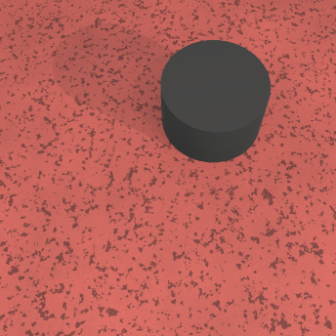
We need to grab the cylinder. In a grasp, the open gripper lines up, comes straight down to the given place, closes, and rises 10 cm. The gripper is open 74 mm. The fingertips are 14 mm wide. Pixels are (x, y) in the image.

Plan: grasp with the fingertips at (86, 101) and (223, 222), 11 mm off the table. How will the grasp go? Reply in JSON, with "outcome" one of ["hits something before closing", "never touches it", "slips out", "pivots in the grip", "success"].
{"outcome": "never touches it"}
